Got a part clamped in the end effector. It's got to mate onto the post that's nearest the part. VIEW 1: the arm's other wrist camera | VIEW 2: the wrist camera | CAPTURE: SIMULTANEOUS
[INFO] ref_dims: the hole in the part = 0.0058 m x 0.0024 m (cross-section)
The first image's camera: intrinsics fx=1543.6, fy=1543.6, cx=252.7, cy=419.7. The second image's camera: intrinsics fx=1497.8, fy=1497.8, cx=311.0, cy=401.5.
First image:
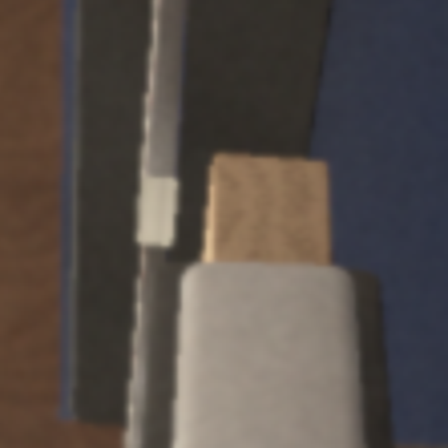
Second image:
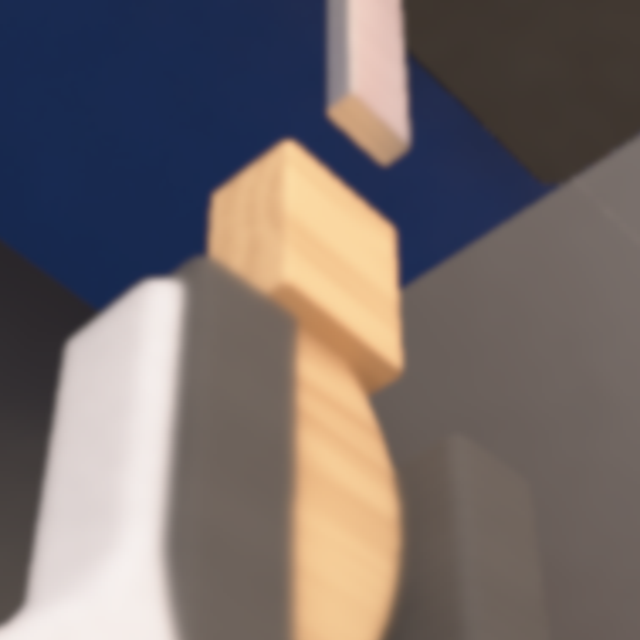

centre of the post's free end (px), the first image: (157, 211)
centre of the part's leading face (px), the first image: (263, 220)
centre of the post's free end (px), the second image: (368, 129)
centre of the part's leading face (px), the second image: (304, 212)
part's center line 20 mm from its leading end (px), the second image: (303, 448)
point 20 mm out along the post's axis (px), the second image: (376, 356)
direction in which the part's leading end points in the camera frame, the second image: [0.00, -0.74, 0.68]
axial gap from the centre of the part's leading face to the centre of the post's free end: 1.6 mm
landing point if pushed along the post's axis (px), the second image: (304, 197)
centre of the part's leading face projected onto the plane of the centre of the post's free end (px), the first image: (263, 204)
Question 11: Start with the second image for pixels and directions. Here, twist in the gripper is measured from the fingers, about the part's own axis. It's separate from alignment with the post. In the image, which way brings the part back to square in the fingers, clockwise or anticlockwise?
anticlockwise
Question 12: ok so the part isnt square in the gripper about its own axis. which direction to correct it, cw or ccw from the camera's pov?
ccw
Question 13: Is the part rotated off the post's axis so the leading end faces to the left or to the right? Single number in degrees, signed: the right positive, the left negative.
0
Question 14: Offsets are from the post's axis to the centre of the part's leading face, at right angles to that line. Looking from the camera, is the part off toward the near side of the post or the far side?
Far side
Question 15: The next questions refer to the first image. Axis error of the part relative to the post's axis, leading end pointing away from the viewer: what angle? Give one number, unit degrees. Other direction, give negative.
+1
